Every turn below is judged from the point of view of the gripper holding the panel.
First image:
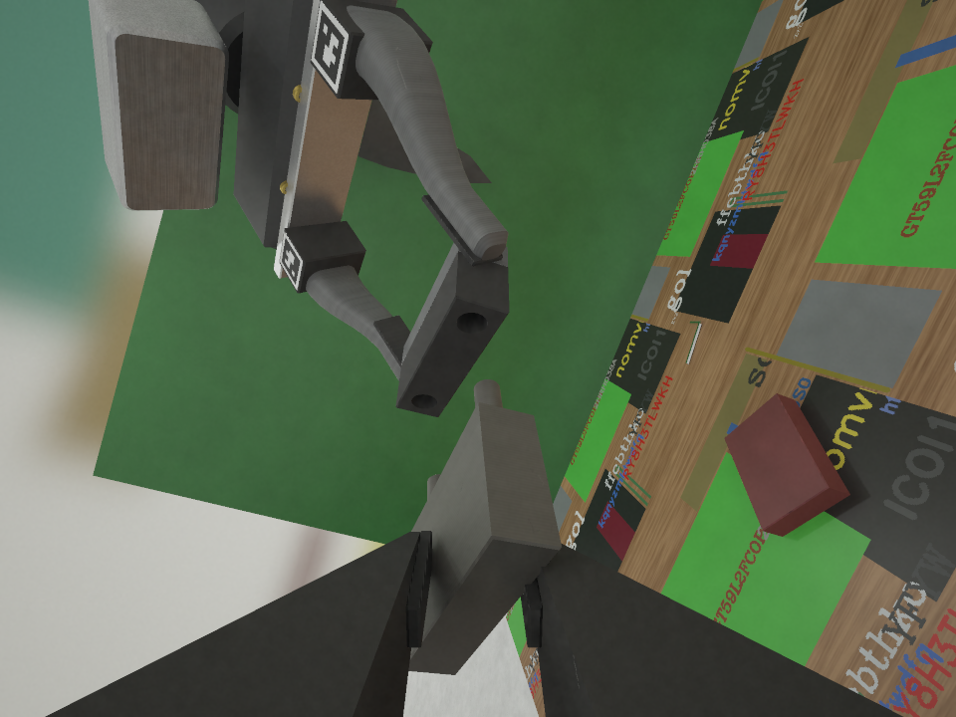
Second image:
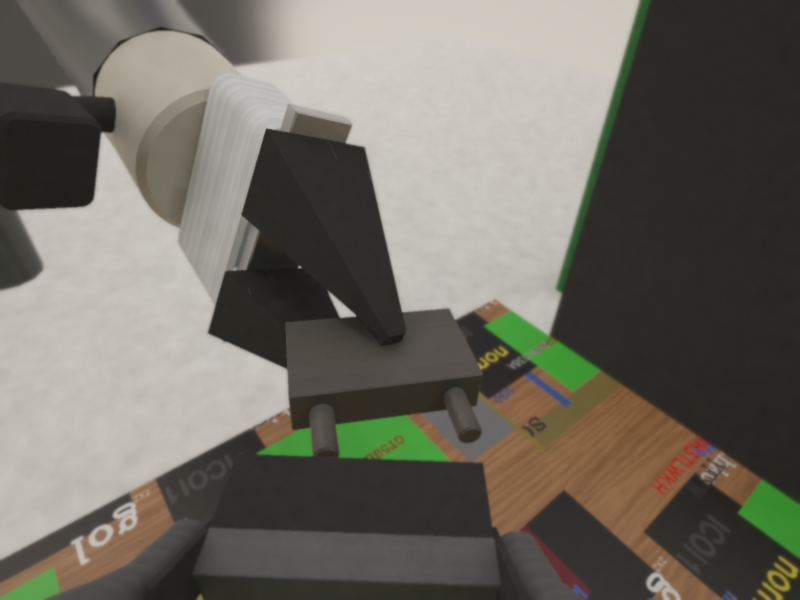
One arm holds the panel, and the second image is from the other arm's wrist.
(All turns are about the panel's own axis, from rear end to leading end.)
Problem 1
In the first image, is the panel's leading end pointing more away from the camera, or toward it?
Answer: Away

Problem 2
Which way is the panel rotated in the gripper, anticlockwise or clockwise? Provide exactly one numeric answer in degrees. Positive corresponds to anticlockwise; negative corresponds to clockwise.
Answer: -21
